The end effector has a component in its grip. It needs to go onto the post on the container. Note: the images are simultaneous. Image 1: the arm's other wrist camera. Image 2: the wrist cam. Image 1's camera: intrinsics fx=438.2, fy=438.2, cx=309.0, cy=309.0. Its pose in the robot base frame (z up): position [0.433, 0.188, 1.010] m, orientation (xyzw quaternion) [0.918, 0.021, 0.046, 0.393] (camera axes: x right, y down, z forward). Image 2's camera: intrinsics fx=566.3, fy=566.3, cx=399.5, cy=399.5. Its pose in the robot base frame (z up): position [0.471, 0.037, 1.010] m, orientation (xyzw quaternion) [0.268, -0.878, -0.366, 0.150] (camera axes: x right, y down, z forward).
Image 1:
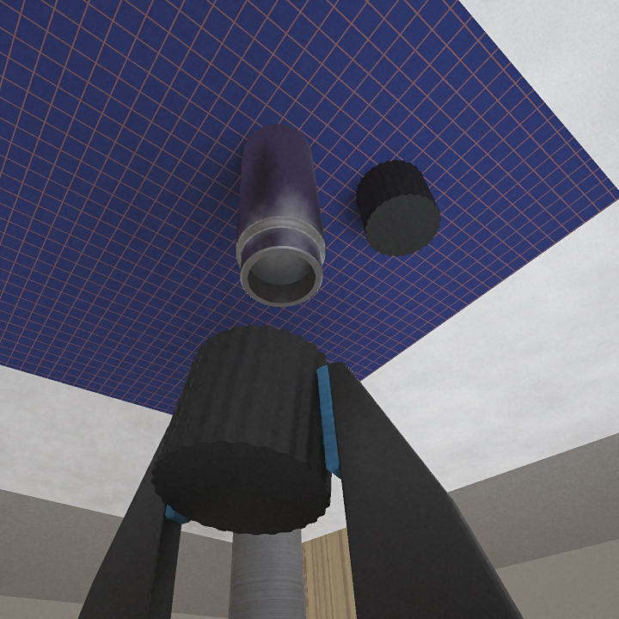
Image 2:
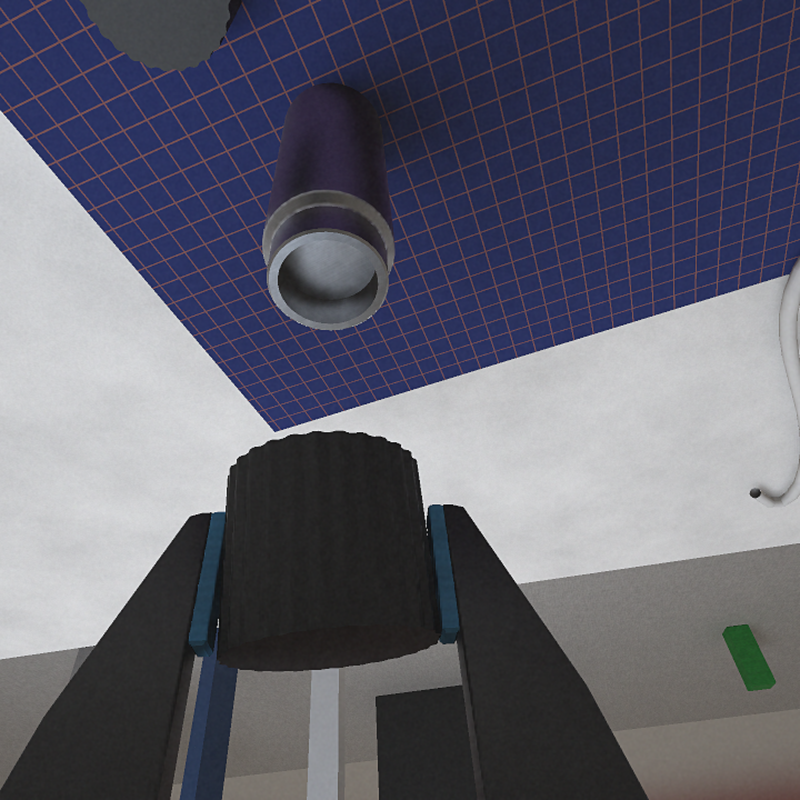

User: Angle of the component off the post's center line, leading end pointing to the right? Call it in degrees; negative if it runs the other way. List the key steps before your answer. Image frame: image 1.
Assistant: Leading end at (263, 377)
20 mm back along its center line: (248, 457)
If it were straight, that would be at (263, 463)
The difference has a component of 14.5 px to the left
At about 5.28 px/mm, that's 14.5 / 5.28 = 2.7 mm
Its tail end leans asin(2.7 / 20) = 8° that way, so its leading end points to the right
=> 8
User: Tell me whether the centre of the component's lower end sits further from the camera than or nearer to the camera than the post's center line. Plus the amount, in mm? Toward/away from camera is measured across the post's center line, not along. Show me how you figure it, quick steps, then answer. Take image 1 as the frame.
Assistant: Image 1: leading end at (263, 377), post at (281, 279)
Image 2: leading end at (325, 477), post at (328, 284)
Let g be the gap along the axis, d the offset away from image 1's camera, and s the offset to the right in image 1
s ≈ -5.0 mm
In image 1 it looks 21.8 mm out along the axis: 0.68 g + 0.74 d + 0.02 s = 21.8
In image 2 it looks 32.0 mm out along the axis: 0.57 g - 0.73 d - 0.37 s = 32.0
Solving: g = 41.7 mm, d = -8.7 mm
=> 8.7 mm nearer
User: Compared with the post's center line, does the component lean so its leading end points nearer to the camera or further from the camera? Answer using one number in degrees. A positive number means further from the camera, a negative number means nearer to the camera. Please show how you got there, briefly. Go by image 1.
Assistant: Leading end at (263, 377)
20 mm back along its center line: (248, 457)
If it were straight, that would be at (263, 463)
The difference has a component of 5.8 px nearer to the camera
At about 2.32 px/mm, that's 5.8 / 2.32 = 2.5 mm
Its tail end leans asin(2.5 / 20) = 7° that way, so its leading end points further from the camera
=> 7
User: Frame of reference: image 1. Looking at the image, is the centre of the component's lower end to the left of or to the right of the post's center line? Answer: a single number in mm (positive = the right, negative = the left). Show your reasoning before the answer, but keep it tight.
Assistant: Leading end at (263, 377), post at (281, 279)
Gap along the axis ≈ 41.8 mm
Pushed straight on, it lands at (264, 258)
Its miss has a component of 17.0 px to the left
Scale that way ≈ 3.38 px/mm
Offset = 17.0 / 3.38 = 5.0 mm
=> -5.0
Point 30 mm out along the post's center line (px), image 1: (284, 358)
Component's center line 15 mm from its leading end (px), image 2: (328, 565)
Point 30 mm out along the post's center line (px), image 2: (324, 387)
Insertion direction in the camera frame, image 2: [-0.07, -0.72, 0.69]
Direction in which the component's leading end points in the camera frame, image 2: [-0.11, -0.83, 0.54]
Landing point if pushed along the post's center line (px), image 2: (329, 322)
